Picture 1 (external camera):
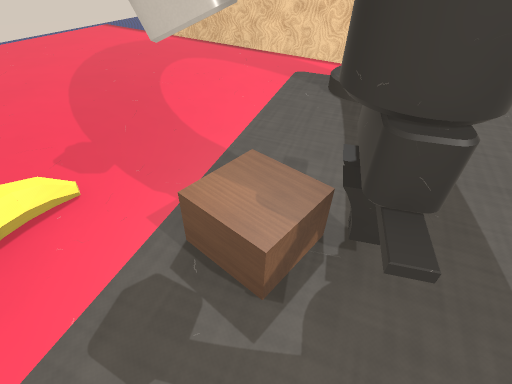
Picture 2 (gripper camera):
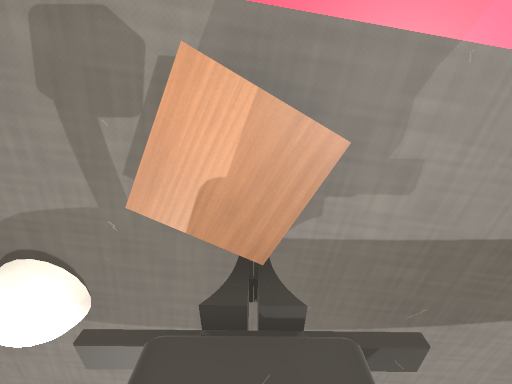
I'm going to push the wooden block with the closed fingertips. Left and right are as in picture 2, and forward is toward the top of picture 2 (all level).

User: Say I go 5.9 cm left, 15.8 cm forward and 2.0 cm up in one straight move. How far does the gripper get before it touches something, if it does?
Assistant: About 1.0 cm
